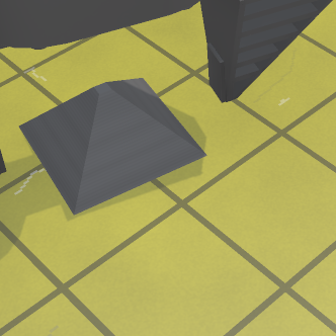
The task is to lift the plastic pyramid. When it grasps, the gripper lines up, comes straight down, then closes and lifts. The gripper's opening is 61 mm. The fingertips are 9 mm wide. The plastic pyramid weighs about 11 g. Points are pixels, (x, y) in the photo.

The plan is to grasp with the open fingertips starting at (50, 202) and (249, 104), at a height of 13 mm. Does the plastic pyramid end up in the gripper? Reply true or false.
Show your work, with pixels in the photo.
Way in: clear.
Between the pads: nothing. They close 9 mm to the side of it.
Answer: false
